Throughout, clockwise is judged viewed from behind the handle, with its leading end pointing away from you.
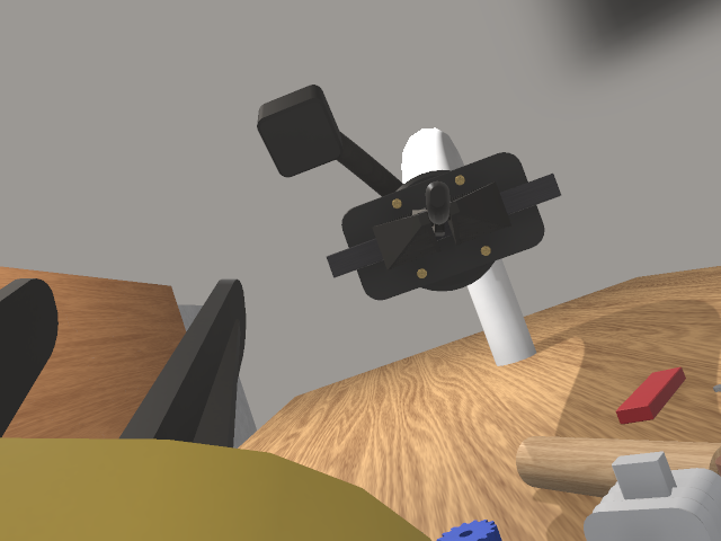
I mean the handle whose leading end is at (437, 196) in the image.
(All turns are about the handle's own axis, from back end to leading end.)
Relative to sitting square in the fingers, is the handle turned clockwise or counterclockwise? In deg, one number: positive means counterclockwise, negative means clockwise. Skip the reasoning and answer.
17
